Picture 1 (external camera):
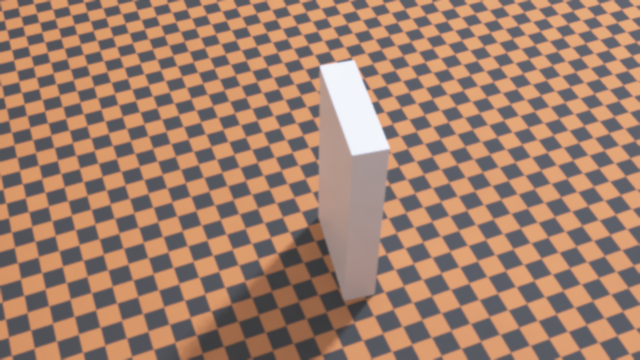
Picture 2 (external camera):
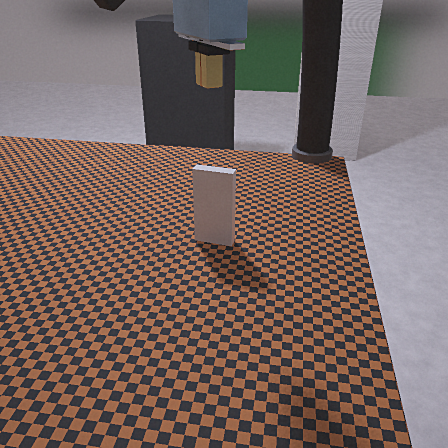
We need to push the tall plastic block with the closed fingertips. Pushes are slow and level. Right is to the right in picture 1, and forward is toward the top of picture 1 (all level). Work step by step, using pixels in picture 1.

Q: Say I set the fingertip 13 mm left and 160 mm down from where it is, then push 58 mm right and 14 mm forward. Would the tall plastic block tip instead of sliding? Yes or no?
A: Center of mass: (348, 187)
Path: (271, 180) to (388, 158)
The push is 75 mm up, and the edge of the base is 8 mm past the center of mass.
Tipping takes table friction over about 0.1, and most tables have more.
Answer: Yes
